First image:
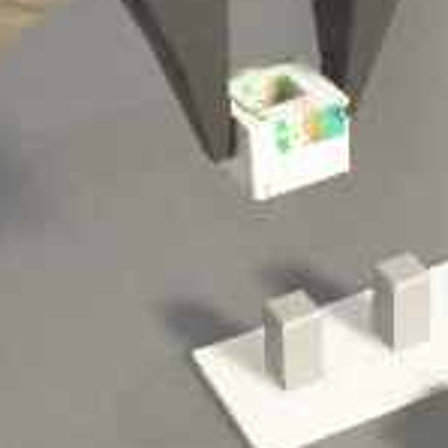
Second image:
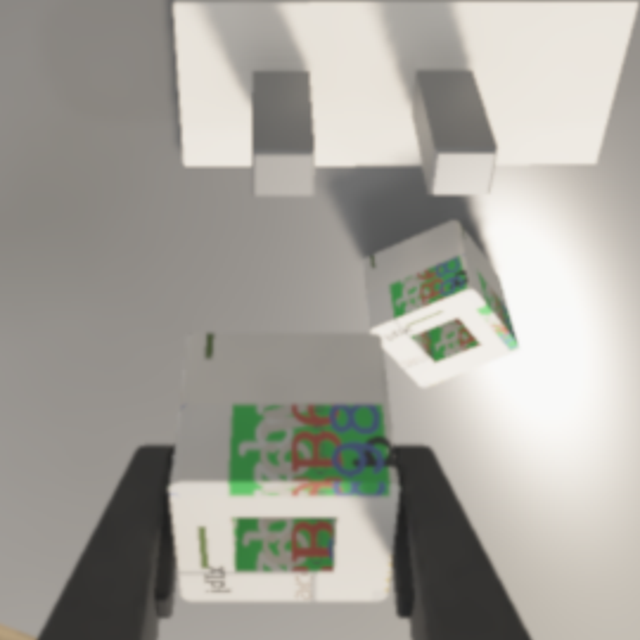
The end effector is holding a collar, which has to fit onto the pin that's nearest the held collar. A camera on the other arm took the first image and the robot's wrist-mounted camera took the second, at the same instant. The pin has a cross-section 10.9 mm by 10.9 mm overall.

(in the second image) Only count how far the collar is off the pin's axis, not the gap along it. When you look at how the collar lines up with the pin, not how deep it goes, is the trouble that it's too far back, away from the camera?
No
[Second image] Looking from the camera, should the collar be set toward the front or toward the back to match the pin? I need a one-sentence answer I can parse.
It should be set toward the back.
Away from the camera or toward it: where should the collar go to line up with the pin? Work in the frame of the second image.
Away from it
